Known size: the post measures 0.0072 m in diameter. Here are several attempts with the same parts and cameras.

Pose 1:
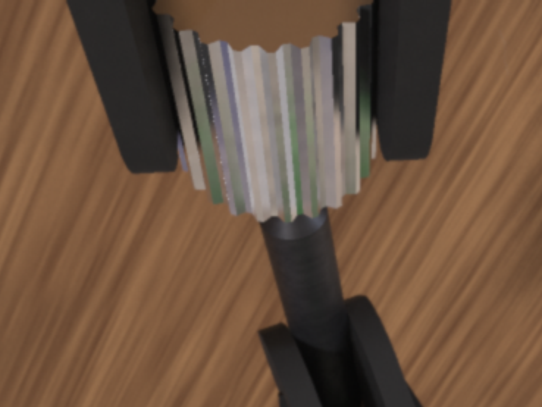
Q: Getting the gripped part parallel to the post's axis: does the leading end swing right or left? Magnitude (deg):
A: Right, 5 degrees
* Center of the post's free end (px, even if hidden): (290, 201)

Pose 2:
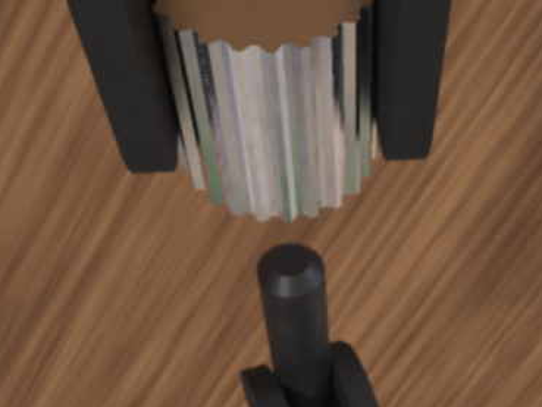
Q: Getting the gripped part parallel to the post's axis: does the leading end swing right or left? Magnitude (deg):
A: 0 degrees
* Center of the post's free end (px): (289, 260)
